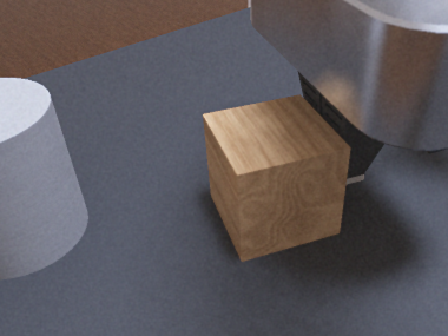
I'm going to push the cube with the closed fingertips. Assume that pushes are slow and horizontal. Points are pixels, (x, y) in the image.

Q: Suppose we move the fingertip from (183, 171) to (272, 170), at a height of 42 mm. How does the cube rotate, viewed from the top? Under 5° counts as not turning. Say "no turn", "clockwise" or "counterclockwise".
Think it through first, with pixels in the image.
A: In the image, it goes mostly right.
The center of mass is at (272, 174). Projected to the push's height, it's at (272, 144).
The push's line passes below the center of mass.
Pushing right, below the center of mass, turns it counterclockwise.
Answer: counterclockwise
